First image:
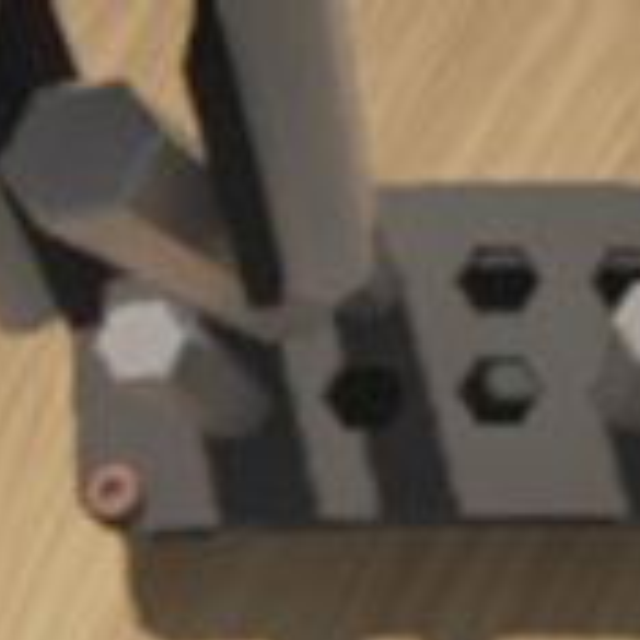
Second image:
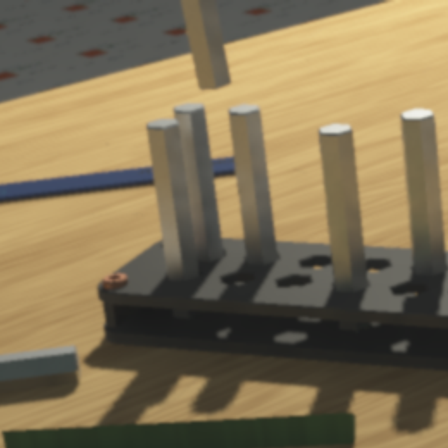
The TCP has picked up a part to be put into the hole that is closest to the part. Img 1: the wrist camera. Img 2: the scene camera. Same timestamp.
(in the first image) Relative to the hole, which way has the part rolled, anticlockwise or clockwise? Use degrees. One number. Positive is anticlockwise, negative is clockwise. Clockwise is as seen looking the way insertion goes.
1

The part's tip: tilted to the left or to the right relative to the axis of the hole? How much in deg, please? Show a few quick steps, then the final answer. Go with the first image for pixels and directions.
Tip at (292, 295)
50 mm back along its center line: (80, 150)
If it were straight, that would be at (124, 91)
The difference has a component of 44.7 px to the left
At about 19.43 px/mm, that's 44.7 / 19.43 = 2.3 mm
Its tail end leans asin(2.3 / 50) = 3° that way, so its tip points to the right
=> 3° right

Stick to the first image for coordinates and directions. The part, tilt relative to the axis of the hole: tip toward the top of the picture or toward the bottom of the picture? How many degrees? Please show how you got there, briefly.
Tip at (292, 295)
50 mm back along its center line: (80, 150)
If it were straight, that would be at (124, 91)
The difference has a component of 51.7 px toward the bottom of the picture
At about 16.68 px/mm, that's 51.7 / 16.68 = 3.1 mm
Its tail end leans asin(3.1 / 50) = 4° that way, so its tip points toward the top of the picture
=> 4° up

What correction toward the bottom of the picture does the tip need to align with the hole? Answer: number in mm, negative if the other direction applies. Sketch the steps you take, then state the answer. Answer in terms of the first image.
Tip at (292, 295), hole at (364, 395)
Gap along the axis ≈ 49.4 mm
Pushed straight in, it lands at (364, 389)
Its miss has a component of 6.0 px toward the top of the picture
Scale that way ≈ 7.96 px/mm
Offset = 6.0 / 7.96 = 0.8 mm
=> 0.8
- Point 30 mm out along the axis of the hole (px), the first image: (326, 347)
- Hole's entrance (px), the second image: (238, 277)
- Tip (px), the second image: (215, 85)
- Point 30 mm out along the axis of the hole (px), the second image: (223, 163)
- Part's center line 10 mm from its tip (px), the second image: (206, 45)
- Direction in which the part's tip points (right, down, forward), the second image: [0.14, 0.88, 0.45]
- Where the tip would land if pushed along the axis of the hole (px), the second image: (239, 276)

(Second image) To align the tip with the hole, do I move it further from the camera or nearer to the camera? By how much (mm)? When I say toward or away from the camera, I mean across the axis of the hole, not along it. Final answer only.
0.7 mm nearer
